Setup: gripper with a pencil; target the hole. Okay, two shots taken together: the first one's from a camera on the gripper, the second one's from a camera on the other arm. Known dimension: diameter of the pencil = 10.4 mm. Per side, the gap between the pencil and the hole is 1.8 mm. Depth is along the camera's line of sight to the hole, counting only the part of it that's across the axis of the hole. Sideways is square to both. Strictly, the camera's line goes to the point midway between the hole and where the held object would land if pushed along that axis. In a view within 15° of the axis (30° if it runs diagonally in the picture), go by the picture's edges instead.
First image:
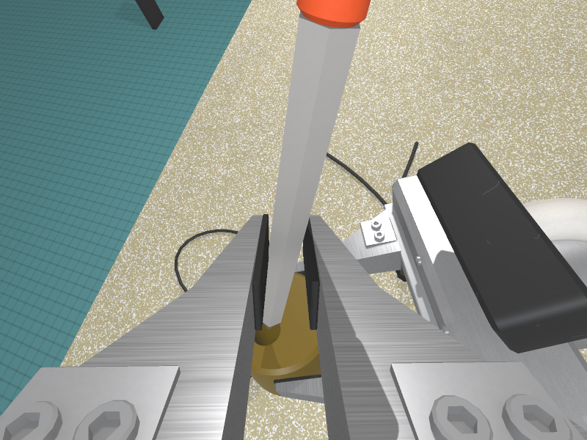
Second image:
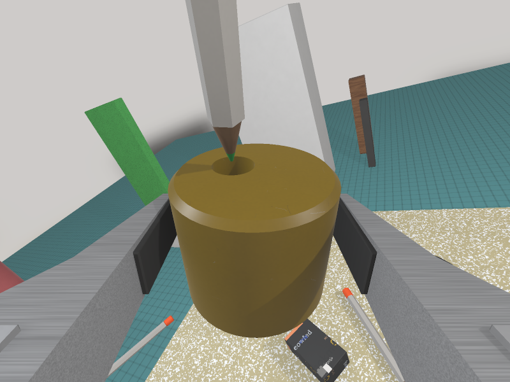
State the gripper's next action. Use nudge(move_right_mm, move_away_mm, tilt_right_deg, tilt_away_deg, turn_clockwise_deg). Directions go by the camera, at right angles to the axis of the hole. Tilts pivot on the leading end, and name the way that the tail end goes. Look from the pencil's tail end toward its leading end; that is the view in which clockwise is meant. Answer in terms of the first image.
nudge(-1.4, 1.0, -13, 8, 0)
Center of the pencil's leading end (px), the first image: (268, 328)
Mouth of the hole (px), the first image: (265, 330)
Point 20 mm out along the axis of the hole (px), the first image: (256, 312)
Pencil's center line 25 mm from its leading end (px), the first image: (273, 305)
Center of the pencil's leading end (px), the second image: (231, 160)
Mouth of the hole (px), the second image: (233, 165)
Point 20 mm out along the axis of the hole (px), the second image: (229, 101)
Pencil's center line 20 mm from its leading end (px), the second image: (223, 101)
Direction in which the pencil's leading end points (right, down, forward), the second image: [0.04, 0.68, 0.73]
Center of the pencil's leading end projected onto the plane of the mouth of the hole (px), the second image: (232, 167)
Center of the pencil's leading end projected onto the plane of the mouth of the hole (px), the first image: (269, 330)
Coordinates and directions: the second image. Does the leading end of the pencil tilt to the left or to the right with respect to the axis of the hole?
Right
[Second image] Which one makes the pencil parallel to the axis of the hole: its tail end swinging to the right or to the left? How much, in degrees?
3° right
